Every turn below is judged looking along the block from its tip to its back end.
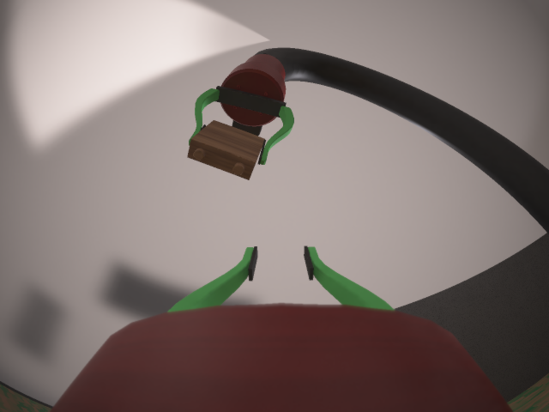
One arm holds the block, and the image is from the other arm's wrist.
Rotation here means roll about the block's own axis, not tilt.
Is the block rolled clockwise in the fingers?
yes
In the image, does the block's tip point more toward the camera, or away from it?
toward
